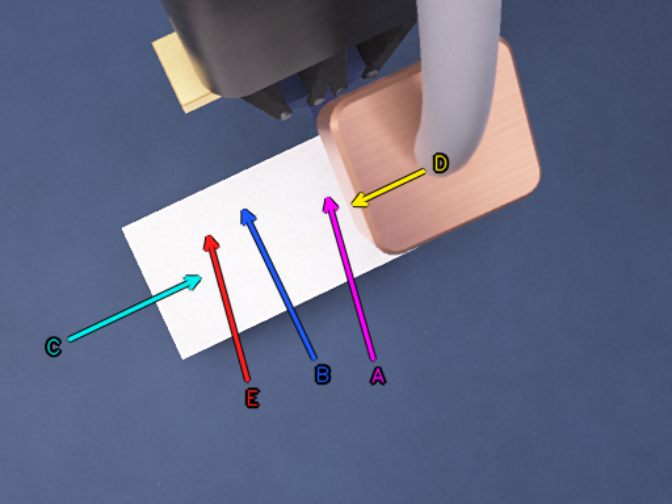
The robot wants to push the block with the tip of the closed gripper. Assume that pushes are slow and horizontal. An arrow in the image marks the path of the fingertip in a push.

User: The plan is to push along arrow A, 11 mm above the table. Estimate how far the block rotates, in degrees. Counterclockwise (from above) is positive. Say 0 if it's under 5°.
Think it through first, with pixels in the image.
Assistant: The push goes from (373, 358) to (328, 199).
In the image, it goes mostly up.
The center of mass is at (274, 243).
The push's line passes right of the center of mass.
Pushing up, right of the center of mass, turns it counterclockwise.
Answer: 27
